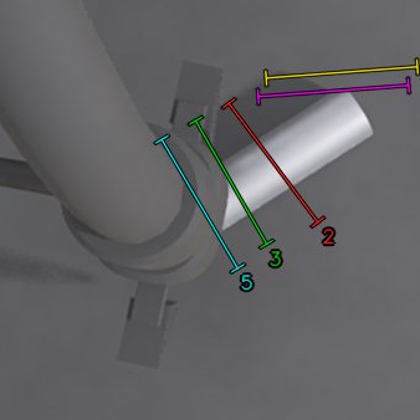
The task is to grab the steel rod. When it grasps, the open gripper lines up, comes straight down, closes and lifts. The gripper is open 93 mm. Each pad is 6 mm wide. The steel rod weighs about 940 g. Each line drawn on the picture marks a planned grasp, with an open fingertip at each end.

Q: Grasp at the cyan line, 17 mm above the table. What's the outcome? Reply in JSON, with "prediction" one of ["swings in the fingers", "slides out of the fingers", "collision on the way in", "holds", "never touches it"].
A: {"prediction": "swings in the fingers"}
